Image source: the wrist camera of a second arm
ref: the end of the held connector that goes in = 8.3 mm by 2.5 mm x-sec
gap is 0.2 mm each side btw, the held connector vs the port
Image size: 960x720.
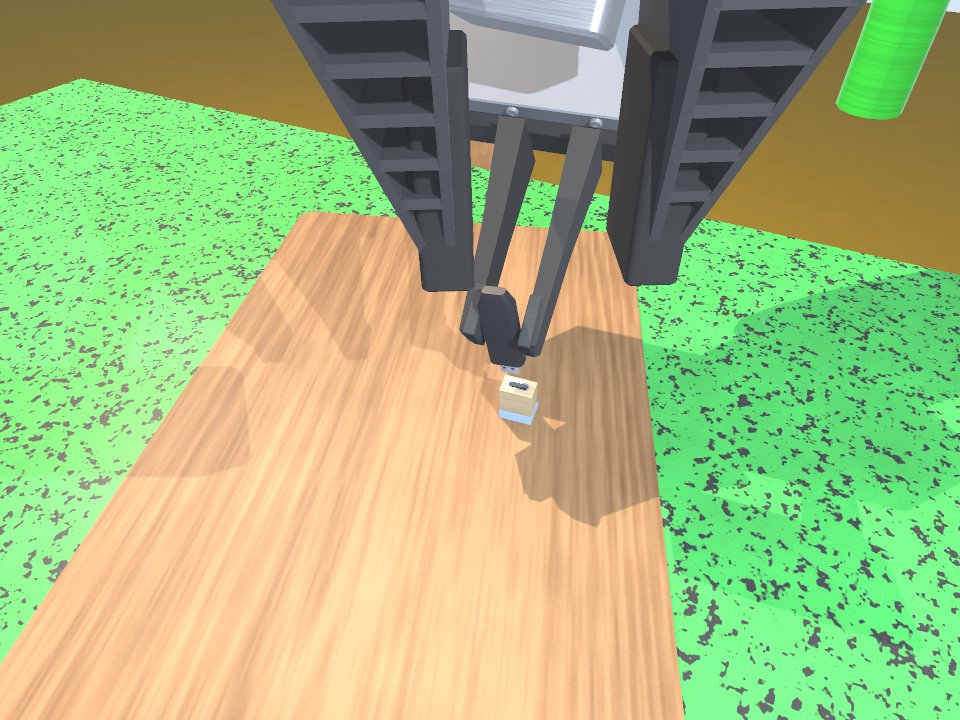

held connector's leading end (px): x=510, y=371
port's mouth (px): x=518, y=385
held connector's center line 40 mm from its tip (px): x=496, y=301
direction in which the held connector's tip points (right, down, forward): [0.17, 0.67, 0.73]
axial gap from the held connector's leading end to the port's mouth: 9.7 mm
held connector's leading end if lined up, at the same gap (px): x=518, y=371
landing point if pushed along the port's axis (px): x=510, y=385
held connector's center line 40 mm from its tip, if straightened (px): x=510, y=304

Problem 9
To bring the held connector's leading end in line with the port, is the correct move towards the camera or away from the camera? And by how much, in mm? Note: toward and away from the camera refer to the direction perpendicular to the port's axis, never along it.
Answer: towards, 0.1 mm

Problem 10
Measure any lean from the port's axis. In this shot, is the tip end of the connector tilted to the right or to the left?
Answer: It's tilted to the right.

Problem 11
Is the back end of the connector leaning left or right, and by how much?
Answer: Left, 7.6°

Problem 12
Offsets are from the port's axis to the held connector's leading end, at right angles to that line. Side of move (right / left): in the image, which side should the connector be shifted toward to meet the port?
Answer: Right

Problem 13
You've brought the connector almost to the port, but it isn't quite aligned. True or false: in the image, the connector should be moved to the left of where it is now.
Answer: False

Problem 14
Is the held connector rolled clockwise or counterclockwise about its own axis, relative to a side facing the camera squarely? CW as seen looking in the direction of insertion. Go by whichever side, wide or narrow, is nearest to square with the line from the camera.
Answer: clockwise

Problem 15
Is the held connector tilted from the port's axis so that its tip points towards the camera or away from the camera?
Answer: towards
